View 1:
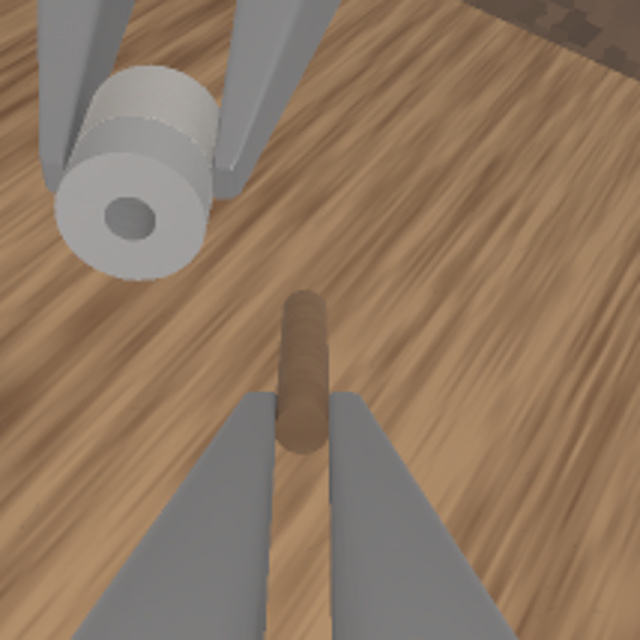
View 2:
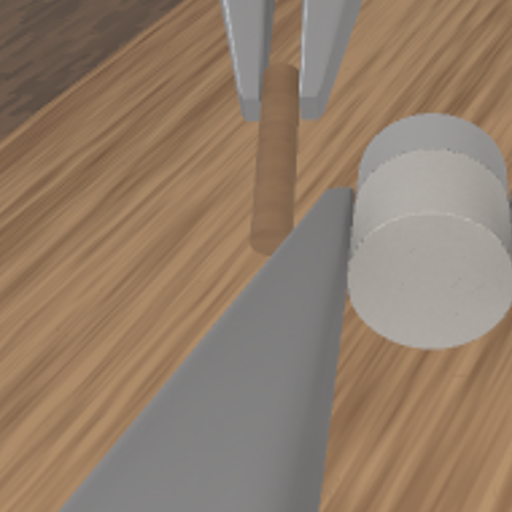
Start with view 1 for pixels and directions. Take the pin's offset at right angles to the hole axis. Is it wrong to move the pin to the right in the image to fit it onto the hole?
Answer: Yes
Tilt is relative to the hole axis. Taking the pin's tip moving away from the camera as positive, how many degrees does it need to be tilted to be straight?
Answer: -16°
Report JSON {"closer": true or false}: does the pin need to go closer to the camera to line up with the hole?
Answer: {"closer": true}
